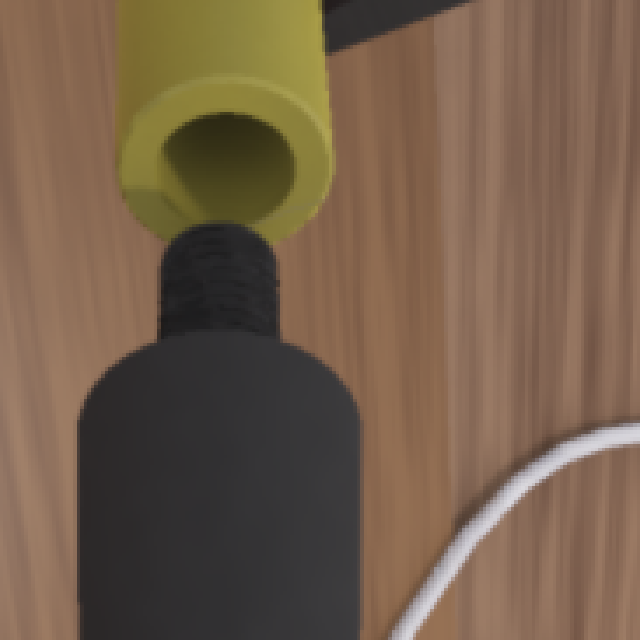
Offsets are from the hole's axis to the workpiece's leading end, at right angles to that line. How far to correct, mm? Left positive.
-0.8 mm
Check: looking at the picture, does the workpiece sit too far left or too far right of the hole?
Too far left
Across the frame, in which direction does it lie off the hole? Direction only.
left
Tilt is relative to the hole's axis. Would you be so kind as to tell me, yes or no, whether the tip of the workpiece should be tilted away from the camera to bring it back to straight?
No
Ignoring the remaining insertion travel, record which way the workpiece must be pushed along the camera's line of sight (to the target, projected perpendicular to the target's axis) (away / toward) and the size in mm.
Toward, 6.4 mm
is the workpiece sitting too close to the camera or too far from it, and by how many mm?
too far from the camera, 6.4 mm
